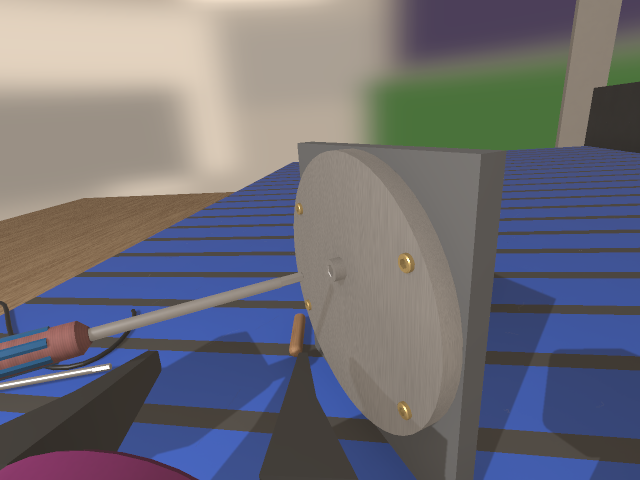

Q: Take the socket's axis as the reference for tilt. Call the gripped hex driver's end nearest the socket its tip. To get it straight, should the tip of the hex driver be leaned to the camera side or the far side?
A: Lean it 2° to the camera side.
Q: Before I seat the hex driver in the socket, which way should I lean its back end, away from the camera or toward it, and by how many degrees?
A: Away from the camera, by 2 degrees.
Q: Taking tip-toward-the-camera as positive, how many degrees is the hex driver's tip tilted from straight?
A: -2 degrees
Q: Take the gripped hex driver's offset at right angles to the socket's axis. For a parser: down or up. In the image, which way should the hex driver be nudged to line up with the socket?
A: down
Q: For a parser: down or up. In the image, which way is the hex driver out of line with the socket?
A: up
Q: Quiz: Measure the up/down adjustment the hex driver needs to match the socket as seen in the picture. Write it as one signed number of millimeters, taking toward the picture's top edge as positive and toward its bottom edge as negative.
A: -1 mm
